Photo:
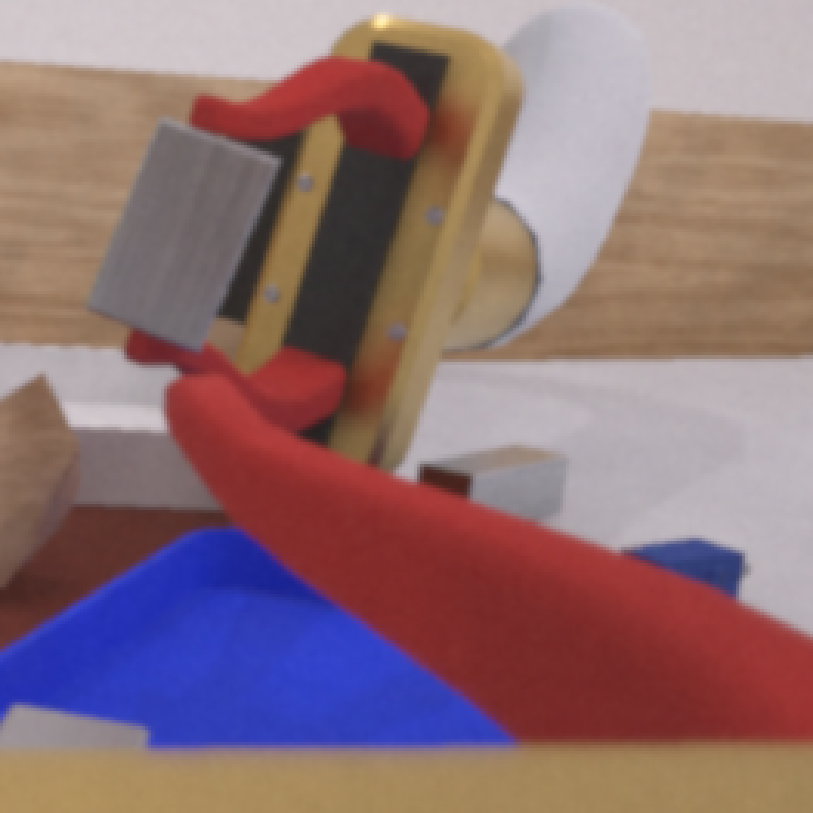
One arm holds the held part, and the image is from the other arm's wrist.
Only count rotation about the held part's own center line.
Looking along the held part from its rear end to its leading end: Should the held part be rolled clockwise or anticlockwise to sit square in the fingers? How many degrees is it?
Clockwise, 6 degrees
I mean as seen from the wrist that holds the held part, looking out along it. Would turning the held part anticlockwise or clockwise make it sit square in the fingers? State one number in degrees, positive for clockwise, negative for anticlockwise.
6
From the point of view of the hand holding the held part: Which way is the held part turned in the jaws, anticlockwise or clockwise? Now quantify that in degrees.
Anticlockwise, 6 degrees
